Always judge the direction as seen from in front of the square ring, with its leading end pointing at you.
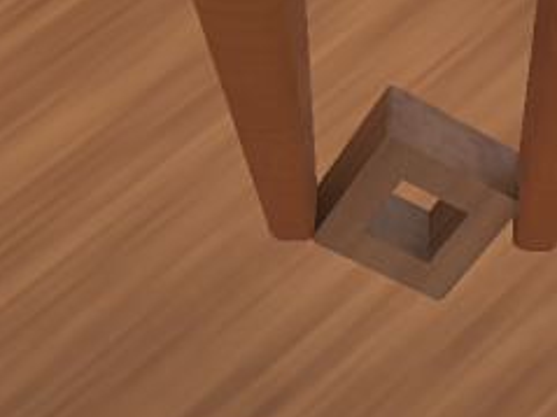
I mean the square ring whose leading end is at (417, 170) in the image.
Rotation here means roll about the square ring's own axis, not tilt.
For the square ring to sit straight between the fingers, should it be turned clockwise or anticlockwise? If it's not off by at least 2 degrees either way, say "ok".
Clockwise
